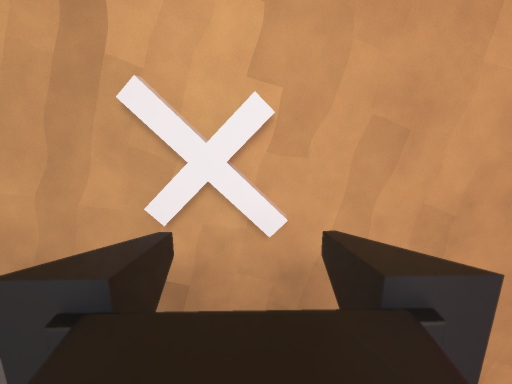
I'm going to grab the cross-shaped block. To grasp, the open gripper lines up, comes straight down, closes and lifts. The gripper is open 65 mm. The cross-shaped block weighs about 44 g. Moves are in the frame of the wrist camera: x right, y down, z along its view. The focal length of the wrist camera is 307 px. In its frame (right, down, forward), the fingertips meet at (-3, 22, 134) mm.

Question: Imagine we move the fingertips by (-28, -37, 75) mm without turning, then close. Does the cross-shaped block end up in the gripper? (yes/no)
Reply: yes

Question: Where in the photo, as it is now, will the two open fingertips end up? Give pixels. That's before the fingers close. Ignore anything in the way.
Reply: (160, 170) and (256, 170)

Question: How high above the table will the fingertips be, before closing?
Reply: 7 mm

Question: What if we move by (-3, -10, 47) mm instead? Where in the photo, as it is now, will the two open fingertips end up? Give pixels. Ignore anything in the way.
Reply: (189, 213) and (299, 212)

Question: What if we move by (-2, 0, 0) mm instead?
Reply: (168, 243) and (317, 242)
